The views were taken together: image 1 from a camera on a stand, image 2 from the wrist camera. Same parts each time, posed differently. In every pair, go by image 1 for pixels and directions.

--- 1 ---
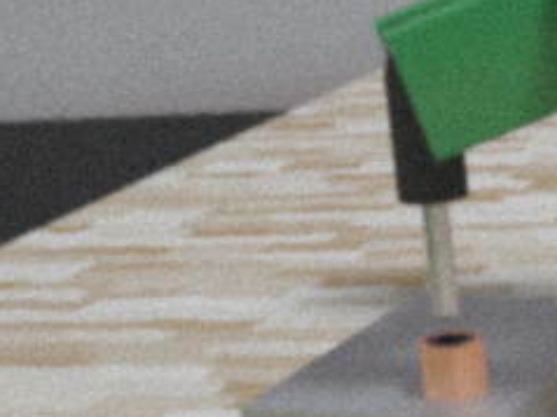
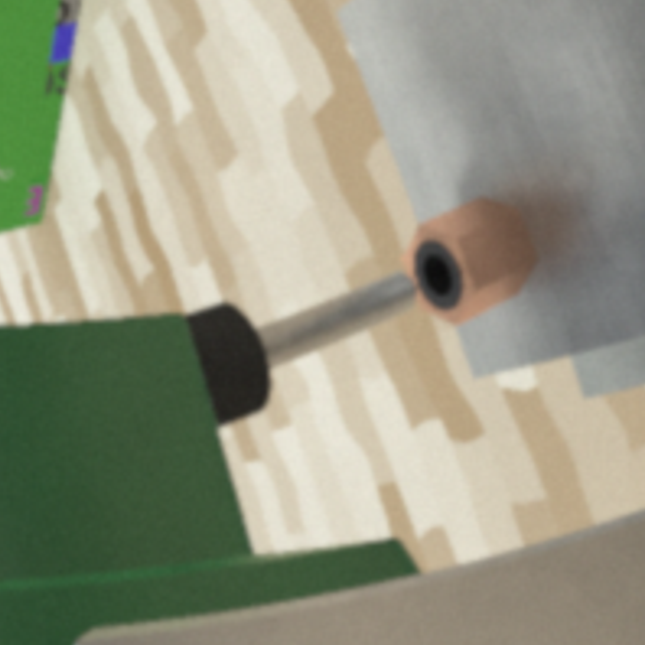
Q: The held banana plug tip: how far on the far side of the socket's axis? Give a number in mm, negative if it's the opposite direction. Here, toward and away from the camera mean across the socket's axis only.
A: 0

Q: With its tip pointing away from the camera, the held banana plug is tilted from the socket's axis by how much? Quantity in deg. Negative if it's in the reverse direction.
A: 0

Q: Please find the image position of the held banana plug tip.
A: (447, 316)

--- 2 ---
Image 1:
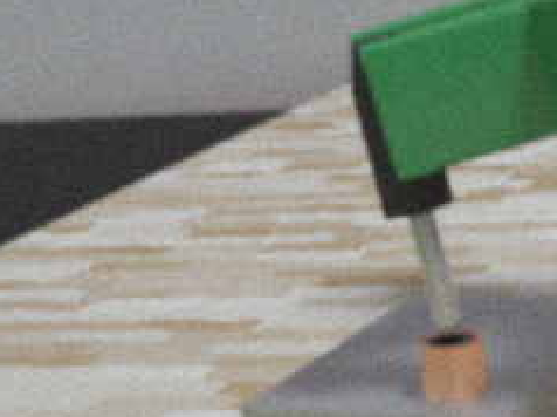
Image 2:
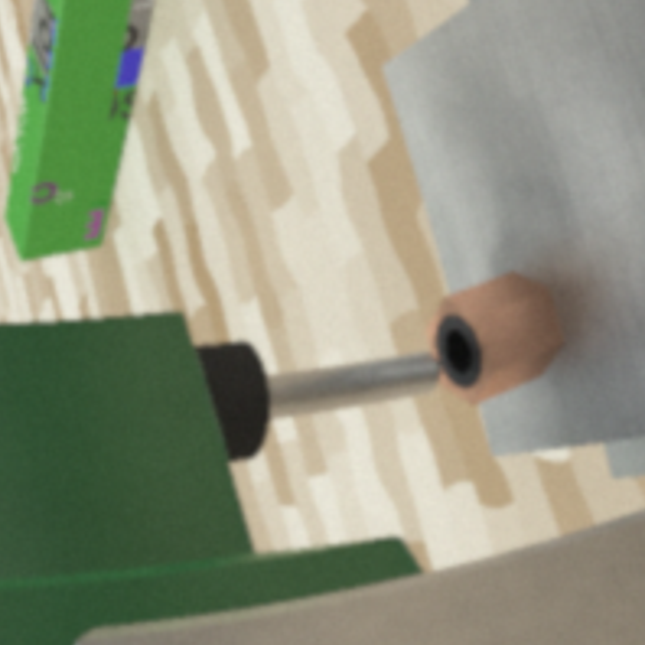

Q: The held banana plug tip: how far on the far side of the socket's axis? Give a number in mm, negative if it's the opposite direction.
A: -2

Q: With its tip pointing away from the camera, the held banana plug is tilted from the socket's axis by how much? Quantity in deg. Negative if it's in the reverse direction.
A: -4

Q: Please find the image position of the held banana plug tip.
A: (450, 327)

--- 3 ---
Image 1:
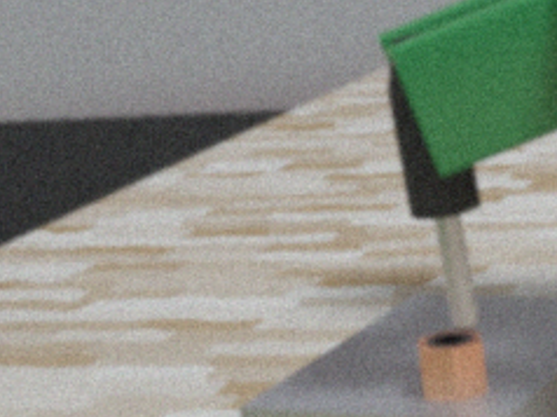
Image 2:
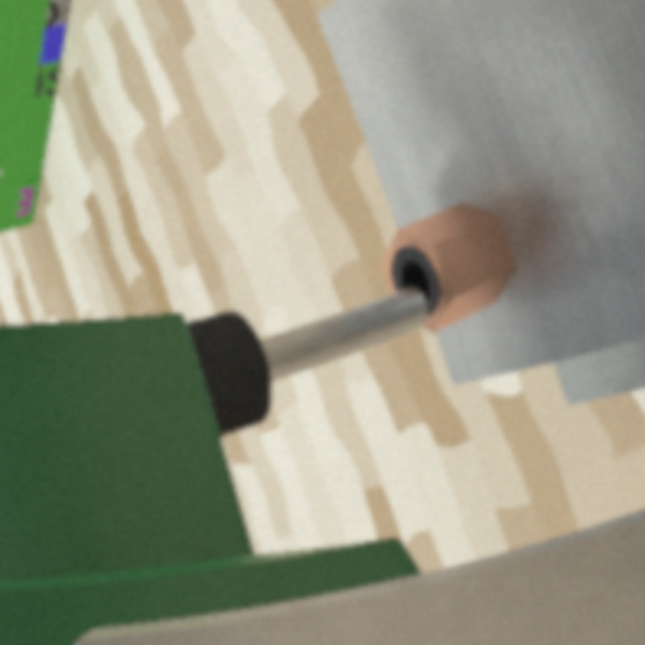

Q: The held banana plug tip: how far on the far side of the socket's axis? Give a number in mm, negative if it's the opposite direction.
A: 1

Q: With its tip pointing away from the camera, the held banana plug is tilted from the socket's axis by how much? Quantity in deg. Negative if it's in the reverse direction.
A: 1

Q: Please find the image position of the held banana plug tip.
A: (467, 326)

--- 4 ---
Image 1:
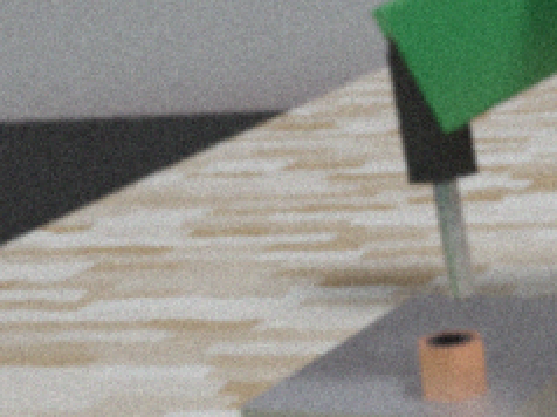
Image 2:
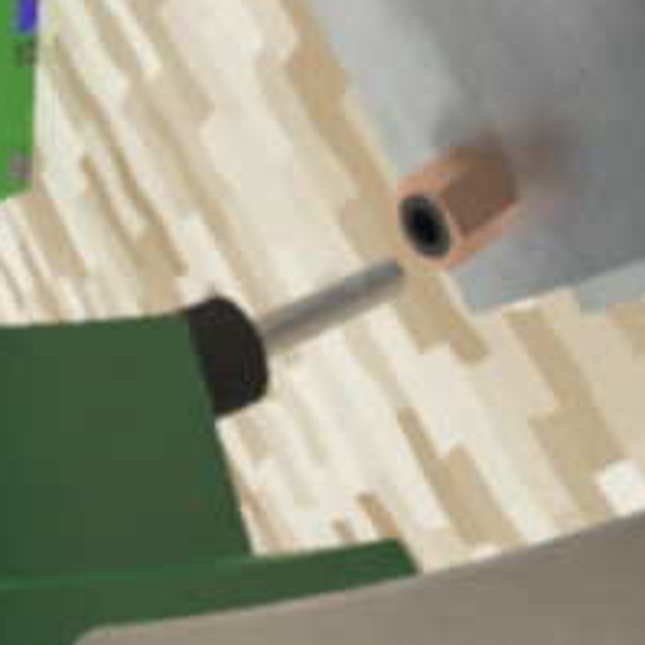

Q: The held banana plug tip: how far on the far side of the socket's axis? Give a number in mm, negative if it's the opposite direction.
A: 0

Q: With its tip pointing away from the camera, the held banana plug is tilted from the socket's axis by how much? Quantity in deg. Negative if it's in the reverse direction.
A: -5

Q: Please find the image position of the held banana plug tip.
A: (464, 298)
